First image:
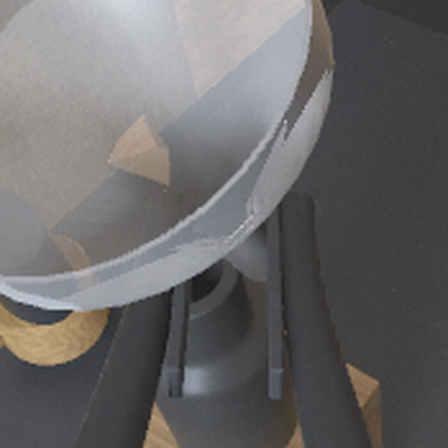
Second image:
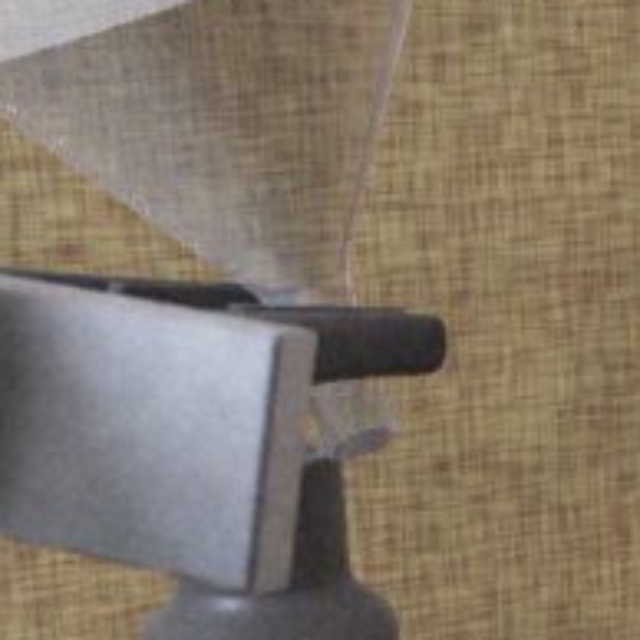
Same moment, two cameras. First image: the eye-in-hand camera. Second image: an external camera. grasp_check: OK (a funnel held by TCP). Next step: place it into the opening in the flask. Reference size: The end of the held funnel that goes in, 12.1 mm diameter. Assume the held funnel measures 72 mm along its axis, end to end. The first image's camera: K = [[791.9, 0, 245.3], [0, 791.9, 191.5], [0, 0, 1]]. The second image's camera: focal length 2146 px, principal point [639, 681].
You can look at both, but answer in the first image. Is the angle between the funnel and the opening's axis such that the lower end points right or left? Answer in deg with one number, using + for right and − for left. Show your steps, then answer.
Lower end at [261, 258]
50 mm back along its center line: [155, 139]
If it were straight, that would be at [220, 80]
The difference has a component of 79.3 px left
At about 6.28 px/mm, that's 79.3 / 6.28 = 12.6 mm
Its back end leans asin(12.6 / 50) = 15° that way, so its lower end points right
Answer: 15
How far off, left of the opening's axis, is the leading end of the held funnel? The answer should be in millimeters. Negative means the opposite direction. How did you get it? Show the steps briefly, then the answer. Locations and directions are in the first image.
Lower end at [261, 258], opening at [183, 270]
Gap along the axis ≈ 1.5 mm
Pushed straight in, it lands at [262, 263]
Its miss has a component of 77.7 px right
Scale that way ≈ 4.73 px/mm
Offset = 77.7 / 4.73 = 16.4 mm
Answer: -16.4
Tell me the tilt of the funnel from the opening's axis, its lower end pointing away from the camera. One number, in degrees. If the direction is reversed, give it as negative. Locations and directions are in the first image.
8
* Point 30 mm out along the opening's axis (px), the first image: [149, 178]
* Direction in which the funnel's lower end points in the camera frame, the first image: [0.35, 0.44, 0.83]
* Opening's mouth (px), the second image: [254, 452]
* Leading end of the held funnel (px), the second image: [364, 445]
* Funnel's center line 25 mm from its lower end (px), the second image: [297, 269]
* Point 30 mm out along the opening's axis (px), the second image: [234, 230]
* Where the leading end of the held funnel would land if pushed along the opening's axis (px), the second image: [365, 456]
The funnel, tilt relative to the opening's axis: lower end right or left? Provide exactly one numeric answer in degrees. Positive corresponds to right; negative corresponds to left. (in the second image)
16
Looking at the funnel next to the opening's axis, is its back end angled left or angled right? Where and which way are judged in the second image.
Left
